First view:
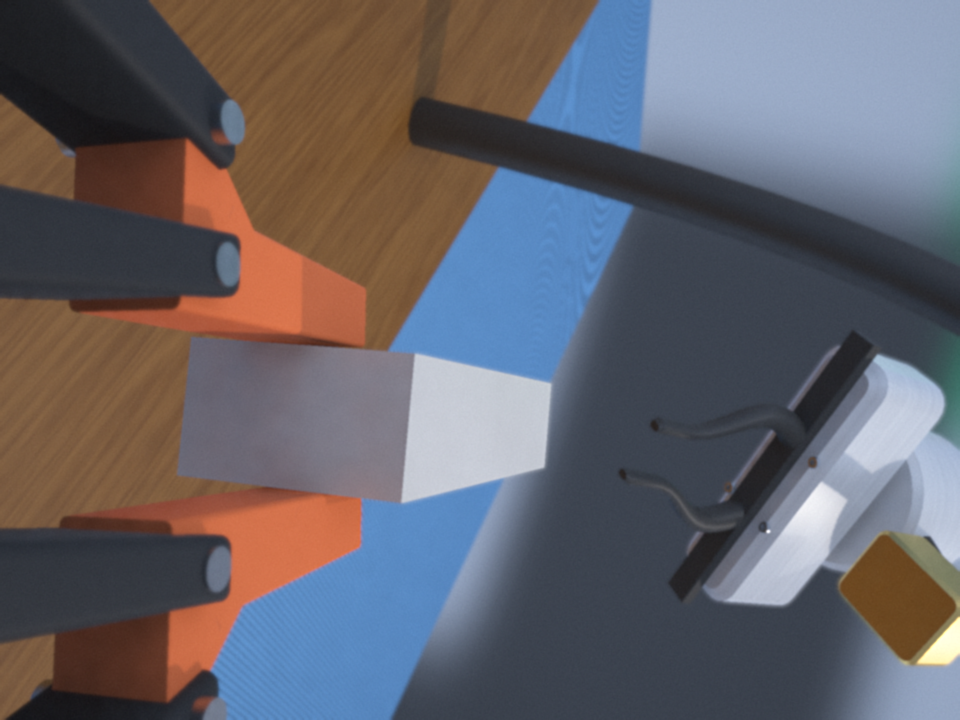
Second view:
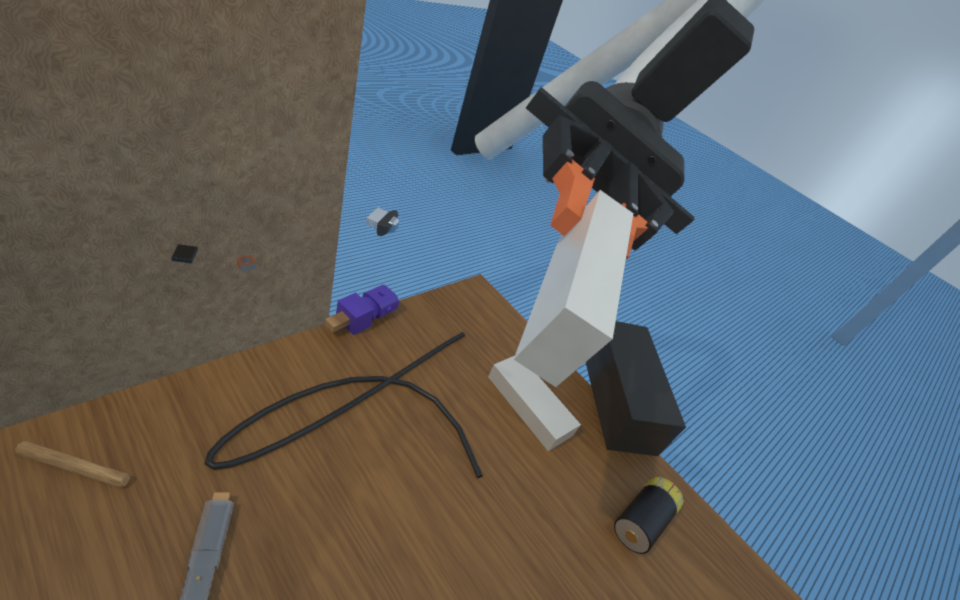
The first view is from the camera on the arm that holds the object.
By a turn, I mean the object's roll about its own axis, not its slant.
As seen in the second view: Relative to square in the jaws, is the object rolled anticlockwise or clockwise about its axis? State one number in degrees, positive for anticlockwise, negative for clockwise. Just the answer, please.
4
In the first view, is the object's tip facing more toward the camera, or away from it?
Away
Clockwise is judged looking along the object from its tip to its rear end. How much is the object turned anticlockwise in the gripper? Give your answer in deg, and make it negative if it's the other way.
4
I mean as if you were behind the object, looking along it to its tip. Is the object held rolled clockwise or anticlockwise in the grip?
Clockwise
